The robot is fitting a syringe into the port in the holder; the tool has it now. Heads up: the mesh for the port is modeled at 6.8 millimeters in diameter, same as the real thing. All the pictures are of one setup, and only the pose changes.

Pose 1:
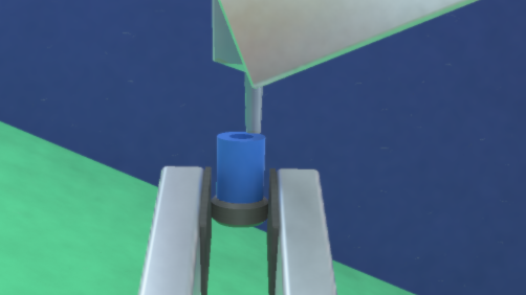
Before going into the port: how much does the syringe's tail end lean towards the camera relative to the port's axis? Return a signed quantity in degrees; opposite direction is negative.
0
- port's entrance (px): [241, 136]
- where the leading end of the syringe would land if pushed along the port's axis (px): [253, 136]

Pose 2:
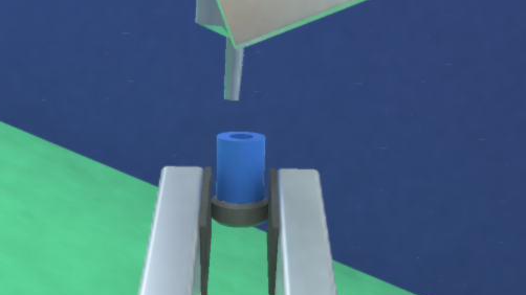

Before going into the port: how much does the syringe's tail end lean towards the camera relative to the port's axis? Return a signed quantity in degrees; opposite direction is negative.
0
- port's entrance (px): [241, 136]
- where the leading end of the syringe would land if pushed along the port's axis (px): [230, 134]

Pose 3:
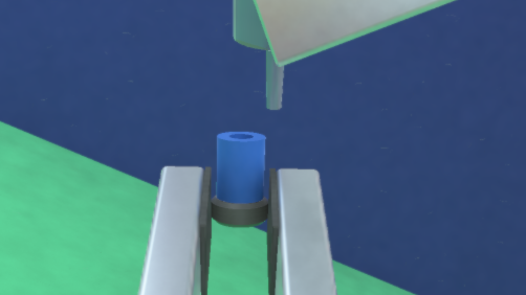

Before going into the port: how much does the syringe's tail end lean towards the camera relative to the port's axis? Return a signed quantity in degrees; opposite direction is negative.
14
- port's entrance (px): [241, 136]
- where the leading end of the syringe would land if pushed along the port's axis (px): [272, 137]
